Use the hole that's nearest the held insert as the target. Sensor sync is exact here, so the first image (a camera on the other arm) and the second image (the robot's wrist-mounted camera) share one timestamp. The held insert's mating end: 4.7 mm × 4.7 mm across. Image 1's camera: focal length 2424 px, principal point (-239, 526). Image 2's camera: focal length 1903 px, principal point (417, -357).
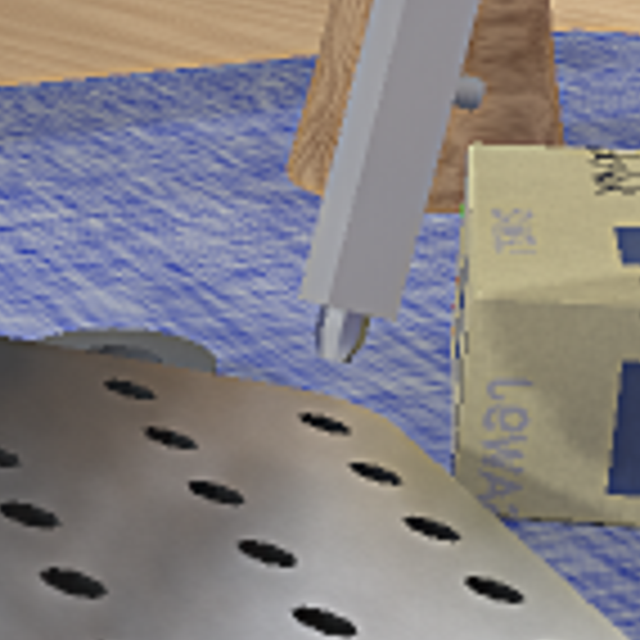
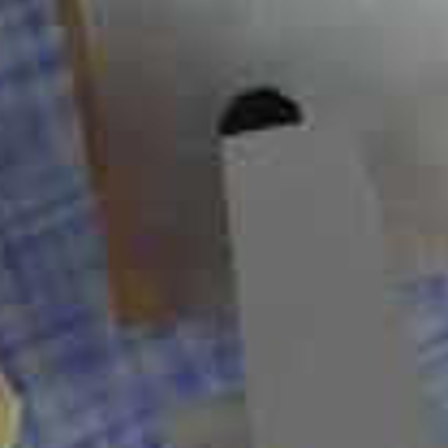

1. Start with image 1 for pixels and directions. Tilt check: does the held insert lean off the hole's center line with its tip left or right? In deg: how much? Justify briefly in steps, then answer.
Tip at (333, 360)
30 mm back along its center line: (409, 62)
If it were straight, that would be at (428, 67)
The difference has a component of 19.4 px left
At about 10.47 px/mm, that's 19.4 / 10.47 = 1.9 mm
Its tail end leans asin(1.9 / 30) = 4° that way, so its tip points right
=> 4° right
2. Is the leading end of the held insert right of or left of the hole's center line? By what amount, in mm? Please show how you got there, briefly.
Tip at (333, 360), hole at (325, 424)
Gap along the axis ≈ 6.5 mm
Pushed straight in, it lands at (313, 420)
Its miss has a component of 12.3 px left
Scale that way ≈ 10.07 px/mm
Offset = 12.3 / 10.07 = 1.2 mm
=> 1.2 mm left
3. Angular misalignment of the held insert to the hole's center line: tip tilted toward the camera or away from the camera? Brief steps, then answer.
If it were straight, the held insert would be seen about 77° from end-on
It's seen about 89° from end-on
Its tail end leans 89 - 77 = 12° away from the camera, so its tip points toward the camera
=> Toward
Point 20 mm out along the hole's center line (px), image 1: (387, 235)
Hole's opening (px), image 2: (262, 130)
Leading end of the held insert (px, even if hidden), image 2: (288, 152)
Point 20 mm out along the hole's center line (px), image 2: (284, 195)
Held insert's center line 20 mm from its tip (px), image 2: (319, 317)
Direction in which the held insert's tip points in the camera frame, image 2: [-0.14, -0.14, 0.98]
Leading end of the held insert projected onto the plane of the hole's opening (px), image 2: (281, 133)
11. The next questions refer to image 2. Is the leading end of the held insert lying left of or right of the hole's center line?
Right
